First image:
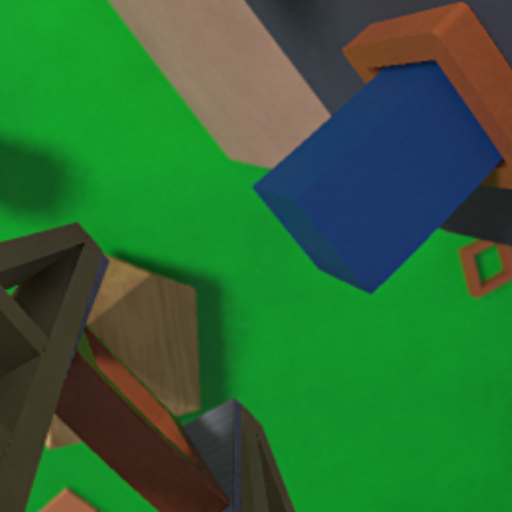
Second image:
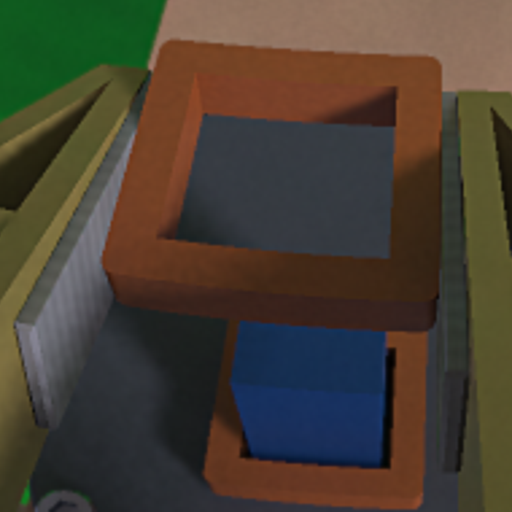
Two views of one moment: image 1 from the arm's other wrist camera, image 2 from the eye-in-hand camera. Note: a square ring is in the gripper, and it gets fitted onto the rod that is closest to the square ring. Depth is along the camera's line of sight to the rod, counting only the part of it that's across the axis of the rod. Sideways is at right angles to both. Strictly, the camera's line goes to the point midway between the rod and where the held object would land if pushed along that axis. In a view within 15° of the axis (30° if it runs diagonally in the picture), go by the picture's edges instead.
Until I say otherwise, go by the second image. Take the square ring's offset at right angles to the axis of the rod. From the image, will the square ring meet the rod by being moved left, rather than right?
No
